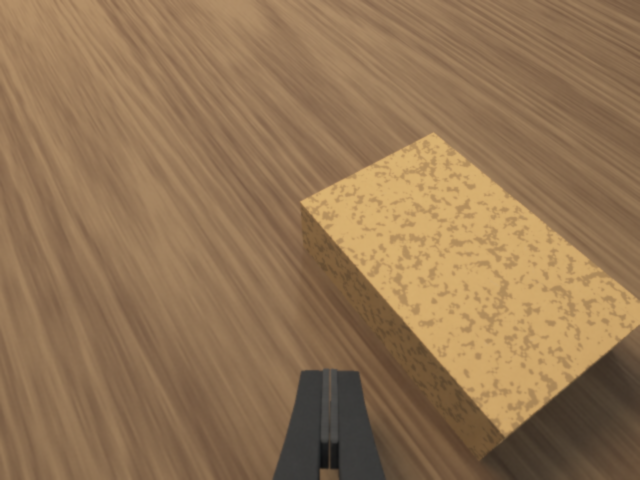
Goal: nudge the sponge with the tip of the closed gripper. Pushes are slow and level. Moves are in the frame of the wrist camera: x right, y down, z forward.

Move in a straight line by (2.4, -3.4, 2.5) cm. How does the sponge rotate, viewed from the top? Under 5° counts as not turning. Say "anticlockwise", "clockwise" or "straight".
clockwise
